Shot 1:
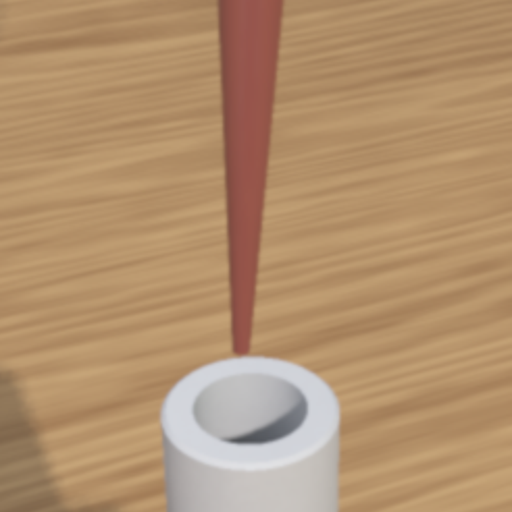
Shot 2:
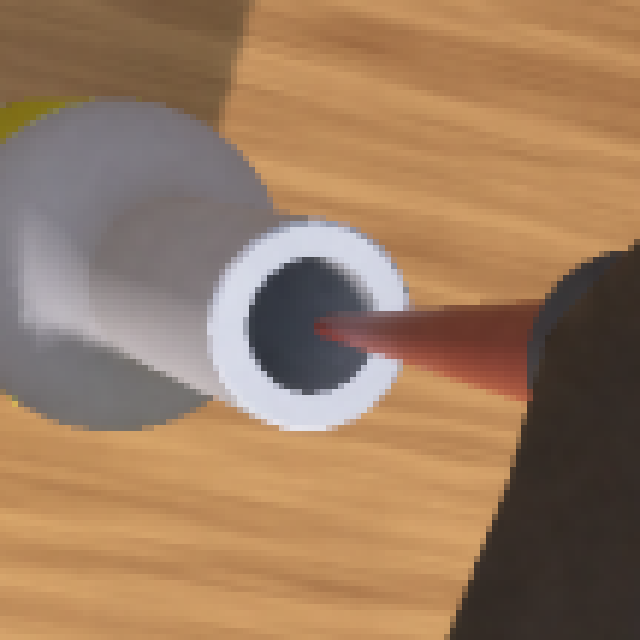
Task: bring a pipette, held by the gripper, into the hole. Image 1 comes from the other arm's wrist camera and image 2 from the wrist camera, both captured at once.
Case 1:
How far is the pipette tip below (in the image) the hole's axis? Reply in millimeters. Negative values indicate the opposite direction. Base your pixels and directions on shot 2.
-0.4

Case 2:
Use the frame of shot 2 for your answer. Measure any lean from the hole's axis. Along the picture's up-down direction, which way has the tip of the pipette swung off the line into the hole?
Downward
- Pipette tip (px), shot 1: (241, 350)
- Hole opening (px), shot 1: (250, 407)
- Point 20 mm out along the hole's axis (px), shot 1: (246, 204)
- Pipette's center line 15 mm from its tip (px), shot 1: (245, 186)
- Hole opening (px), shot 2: (312, 325)
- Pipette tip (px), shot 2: (325, 326)
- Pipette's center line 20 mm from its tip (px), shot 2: (420, 337)
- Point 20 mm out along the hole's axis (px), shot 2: (383, 347)
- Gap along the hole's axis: 6.0 mm
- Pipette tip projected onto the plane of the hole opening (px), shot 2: (305, 320)
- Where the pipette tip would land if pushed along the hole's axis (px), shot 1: (242, 408)

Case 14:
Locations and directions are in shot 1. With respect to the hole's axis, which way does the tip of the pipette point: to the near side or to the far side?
Near side

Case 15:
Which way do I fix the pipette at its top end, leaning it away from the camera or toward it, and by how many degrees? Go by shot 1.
Toward the camera, 4°

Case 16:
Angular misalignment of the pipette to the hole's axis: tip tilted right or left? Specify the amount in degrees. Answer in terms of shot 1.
Left, 2°

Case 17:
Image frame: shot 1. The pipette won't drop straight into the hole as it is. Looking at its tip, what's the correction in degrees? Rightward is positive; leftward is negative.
+2°
